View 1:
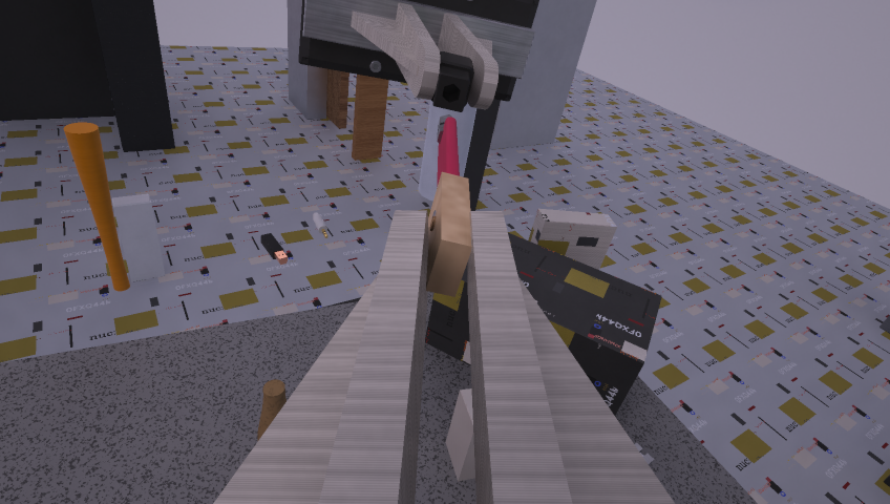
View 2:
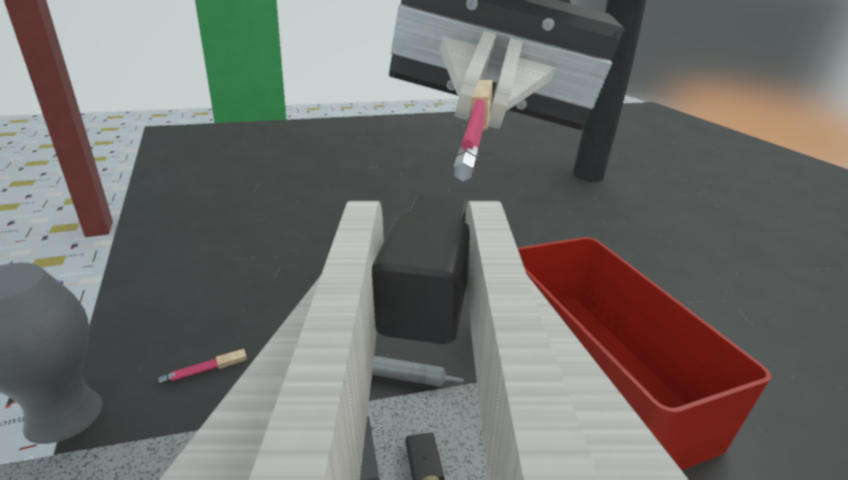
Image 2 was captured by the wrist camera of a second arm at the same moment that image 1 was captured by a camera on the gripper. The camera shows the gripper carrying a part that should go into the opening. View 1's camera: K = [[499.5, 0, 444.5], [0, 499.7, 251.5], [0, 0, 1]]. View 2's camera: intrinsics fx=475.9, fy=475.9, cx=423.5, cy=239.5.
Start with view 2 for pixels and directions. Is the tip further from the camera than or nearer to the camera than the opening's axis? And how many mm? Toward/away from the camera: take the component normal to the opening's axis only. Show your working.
View 2: tip at (463, 171), opening at (441, 220)
View 1: tip at (447, 123), opening at (451, 93)
Let g be the gap along the axis, d the offset away from view 2's camera, and s the offset to the right in view 2
s ≈ 1.1 mm
In view 2 it looks 11.7 mm out along the axis: 0.51 g - 0.86 d + 0.01 s = 11.7
In view 1 it looks 7.0 mm out along the axis: 0.25 g + 0.97 d + 0.02 s = 7.0
Solving: g = 24.4 mm, d = 0.9 mm
Answer: Further, 0.9 mm
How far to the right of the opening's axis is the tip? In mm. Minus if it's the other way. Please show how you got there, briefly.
Tip at (463, 171), opening at (441, 220)
Gap along the axis ≈ 24.4 mm
Pushed straight in, it lands at (446, 227)
Its miss has a component of 6.1 px to the right
Scale that way ≈ 5.69 px/mm
Offset = 6.1 / 5.69 = 1.1 mm
Answer: 1.1
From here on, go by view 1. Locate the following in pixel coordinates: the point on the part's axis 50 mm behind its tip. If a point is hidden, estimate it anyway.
(448, 220)
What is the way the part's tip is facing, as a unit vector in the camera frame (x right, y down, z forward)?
[0.00, -0.53, 0.85]
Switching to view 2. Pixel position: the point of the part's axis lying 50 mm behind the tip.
(481, 106)
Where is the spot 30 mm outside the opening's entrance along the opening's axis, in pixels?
(463, 156)
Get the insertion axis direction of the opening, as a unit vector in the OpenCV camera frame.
[-0.19, 0.52, -0.83]
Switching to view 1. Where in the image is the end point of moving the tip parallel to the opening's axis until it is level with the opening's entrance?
(447, 96)
